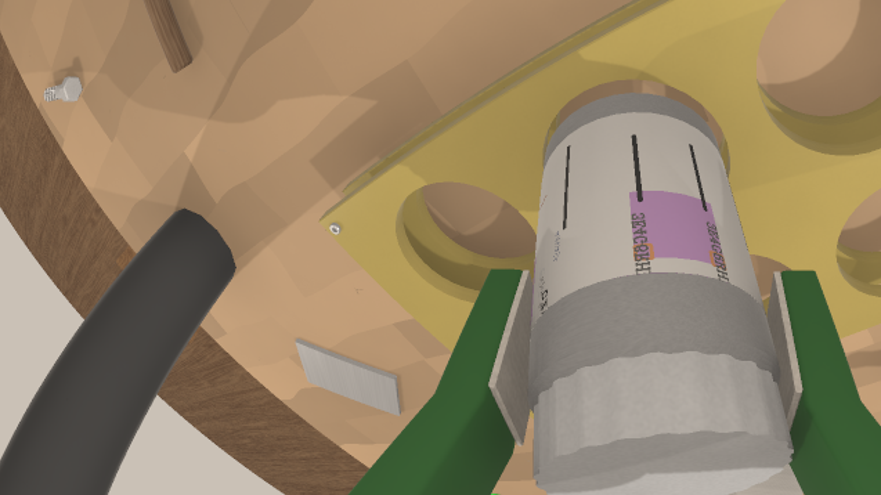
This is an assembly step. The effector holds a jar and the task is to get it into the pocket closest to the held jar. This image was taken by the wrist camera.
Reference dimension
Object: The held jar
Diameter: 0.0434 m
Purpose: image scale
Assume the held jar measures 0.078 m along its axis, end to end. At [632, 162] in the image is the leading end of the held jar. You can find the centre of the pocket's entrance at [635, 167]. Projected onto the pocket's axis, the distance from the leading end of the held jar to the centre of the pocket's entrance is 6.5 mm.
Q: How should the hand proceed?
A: Swing the jar's back end 9 degrees to the left and 7 degrees nearer to the camera, pivoting on its leading end. Move the jar 0.005 m further from the camera. Then guide it straight in.
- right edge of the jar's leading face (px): [708, 166]
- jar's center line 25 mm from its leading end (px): [638, 236]
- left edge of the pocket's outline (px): [542, 154]
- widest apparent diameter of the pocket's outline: 187 px
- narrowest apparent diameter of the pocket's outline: 160 px
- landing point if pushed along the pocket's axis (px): [634, 149]
